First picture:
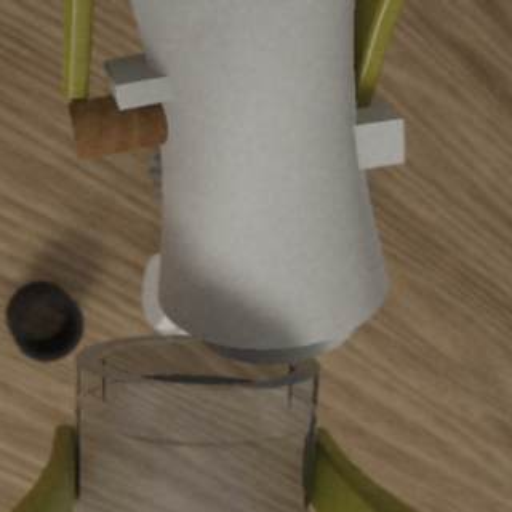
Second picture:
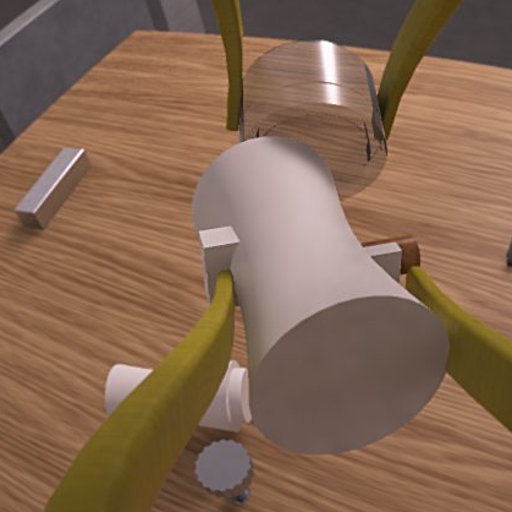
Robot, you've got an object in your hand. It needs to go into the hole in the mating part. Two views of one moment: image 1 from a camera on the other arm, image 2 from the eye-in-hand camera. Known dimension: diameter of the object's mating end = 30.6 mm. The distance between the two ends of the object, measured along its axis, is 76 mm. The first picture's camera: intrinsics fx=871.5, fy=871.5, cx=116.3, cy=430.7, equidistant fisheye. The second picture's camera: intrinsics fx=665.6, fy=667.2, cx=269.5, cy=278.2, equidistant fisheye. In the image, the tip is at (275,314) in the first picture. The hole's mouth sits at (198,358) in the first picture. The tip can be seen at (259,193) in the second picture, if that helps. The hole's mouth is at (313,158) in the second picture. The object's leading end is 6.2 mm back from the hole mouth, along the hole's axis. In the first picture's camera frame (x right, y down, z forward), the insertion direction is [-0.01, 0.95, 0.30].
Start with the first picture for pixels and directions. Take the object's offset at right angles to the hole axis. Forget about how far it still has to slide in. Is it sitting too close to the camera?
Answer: No
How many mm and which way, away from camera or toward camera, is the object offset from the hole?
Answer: 10.5 mm away from the camera.
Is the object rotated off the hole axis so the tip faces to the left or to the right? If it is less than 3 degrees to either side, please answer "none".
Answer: Right
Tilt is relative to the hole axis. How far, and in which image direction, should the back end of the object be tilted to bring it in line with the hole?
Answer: 7.1° to the right
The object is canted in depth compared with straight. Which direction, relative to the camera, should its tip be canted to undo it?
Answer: Toward the camera
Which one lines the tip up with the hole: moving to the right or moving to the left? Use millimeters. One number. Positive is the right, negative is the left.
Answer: -12.6
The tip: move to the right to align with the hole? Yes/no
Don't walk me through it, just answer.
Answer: No
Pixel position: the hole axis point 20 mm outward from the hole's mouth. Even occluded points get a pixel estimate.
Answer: (202,237)
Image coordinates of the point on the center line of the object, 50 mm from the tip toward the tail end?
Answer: (247,32)
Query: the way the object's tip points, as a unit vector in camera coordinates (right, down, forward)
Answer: [0.17, 0.75, 0.64]
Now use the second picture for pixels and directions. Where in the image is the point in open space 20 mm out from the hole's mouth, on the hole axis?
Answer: (318,215)
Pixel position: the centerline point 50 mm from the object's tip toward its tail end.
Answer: (313,301)
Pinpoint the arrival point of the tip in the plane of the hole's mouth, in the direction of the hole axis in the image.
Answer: (259,176)
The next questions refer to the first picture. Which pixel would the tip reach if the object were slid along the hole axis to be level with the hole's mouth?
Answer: (273,349)
